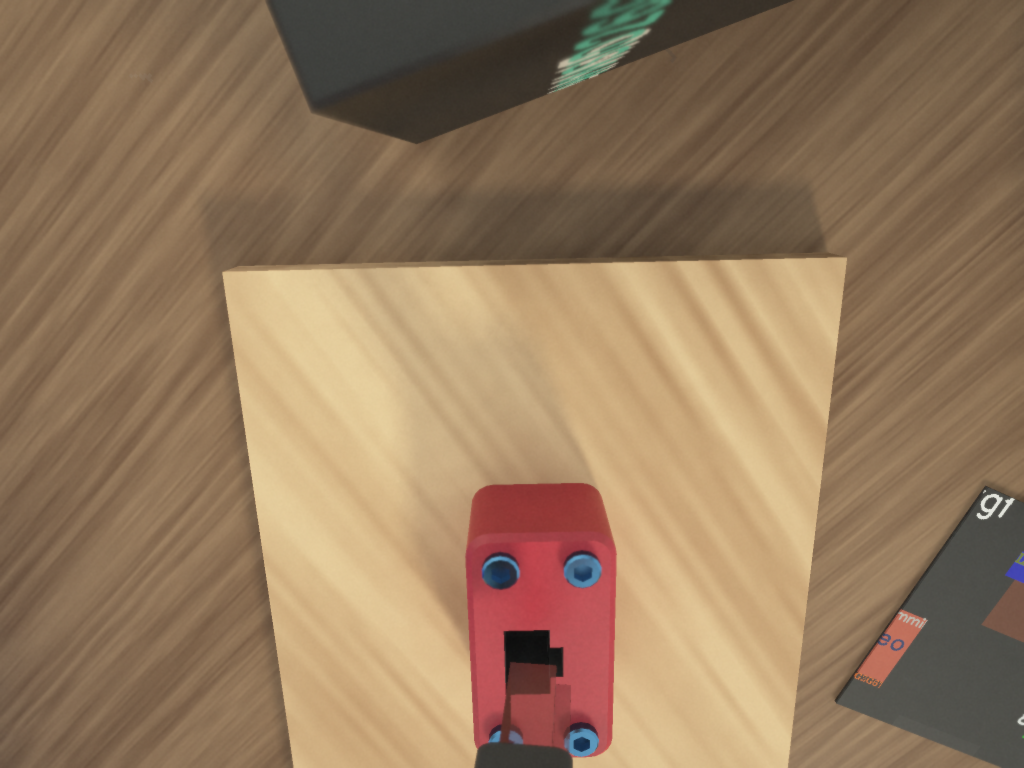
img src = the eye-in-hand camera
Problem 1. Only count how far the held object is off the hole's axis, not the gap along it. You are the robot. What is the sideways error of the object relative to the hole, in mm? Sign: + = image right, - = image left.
+1 mm
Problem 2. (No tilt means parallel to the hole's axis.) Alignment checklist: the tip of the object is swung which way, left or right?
right
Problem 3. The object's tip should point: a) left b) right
a
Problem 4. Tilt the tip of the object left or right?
Left
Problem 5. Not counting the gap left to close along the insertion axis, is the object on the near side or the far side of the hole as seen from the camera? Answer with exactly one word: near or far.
near
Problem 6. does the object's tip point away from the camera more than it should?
no
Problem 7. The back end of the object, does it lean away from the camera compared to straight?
Yes
